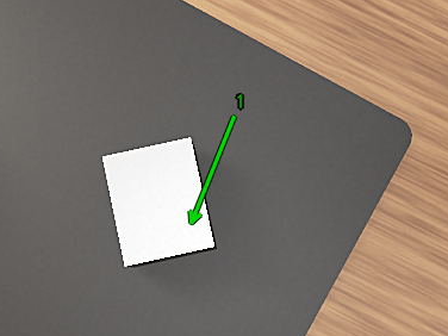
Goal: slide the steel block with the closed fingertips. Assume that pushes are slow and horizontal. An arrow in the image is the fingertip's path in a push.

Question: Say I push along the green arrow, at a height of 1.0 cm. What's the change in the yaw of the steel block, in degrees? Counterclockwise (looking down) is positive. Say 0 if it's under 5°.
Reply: -18
